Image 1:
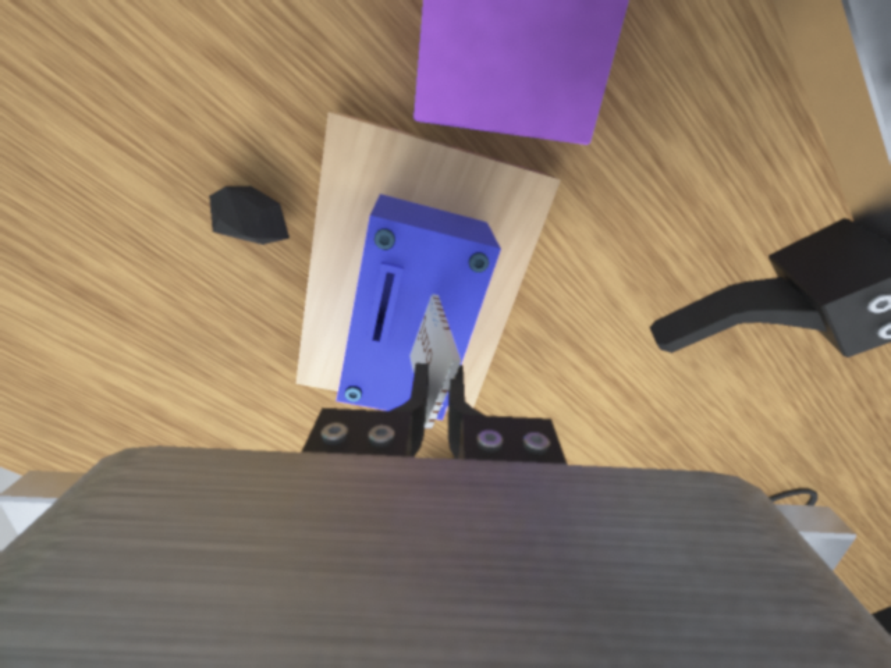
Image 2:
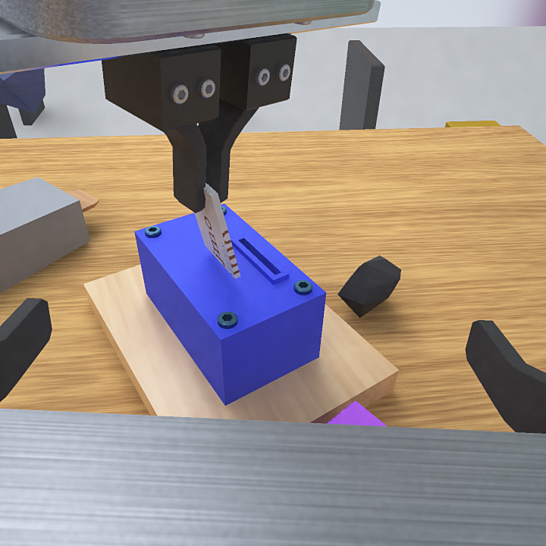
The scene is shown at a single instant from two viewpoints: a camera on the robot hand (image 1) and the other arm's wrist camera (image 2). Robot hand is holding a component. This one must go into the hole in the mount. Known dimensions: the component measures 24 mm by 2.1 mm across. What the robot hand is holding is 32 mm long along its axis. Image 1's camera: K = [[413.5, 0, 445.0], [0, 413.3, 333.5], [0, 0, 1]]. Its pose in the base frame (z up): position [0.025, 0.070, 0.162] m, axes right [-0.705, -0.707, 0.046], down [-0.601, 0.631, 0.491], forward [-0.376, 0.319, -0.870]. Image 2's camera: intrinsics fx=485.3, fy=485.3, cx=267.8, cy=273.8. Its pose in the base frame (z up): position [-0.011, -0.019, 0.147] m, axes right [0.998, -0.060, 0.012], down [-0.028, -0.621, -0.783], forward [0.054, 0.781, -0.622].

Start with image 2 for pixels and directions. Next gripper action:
Swing the component's rear end 11° to the right, pivoting on its leading end. Twist it 3° anticlockwise, as seen from its rear end. Move the component 12.8 mm to the right and 4.8 mm further from the camera. Then push it straight in.
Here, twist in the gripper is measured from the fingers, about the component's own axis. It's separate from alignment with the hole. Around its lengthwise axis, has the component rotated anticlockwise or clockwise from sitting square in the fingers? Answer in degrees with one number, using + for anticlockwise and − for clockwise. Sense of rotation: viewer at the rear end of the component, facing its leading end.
-16
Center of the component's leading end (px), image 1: (423, 326)
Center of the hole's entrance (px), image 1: (383, 308)
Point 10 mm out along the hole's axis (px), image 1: (380, 323)
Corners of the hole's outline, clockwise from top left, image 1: (386, 271), (395, 273), (379, 342), (371, 340)
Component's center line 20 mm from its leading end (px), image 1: (434, 366)
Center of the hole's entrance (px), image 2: (258, 255)
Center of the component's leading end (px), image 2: (222, 260)
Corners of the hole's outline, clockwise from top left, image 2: (238, 240), (244, 237), (281, 272), (275, 275)
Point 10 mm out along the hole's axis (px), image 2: (258, 231)
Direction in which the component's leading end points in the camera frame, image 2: [0.17, 0.75, 0.64]
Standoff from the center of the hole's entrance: 1.8 mm
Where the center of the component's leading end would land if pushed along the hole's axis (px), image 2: (222, 264)
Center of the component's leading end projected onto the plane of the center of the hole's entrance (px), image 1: (423, 323)
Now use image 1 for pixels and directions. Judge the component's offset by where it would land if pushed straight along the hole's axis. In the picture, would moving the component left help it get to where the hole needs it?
Yes
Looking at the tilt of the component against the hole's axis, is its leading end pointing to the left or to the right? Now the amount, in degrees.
Left, 9°
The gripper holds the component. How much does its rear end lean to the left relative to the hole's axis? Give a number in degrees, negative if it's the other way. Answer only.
-9
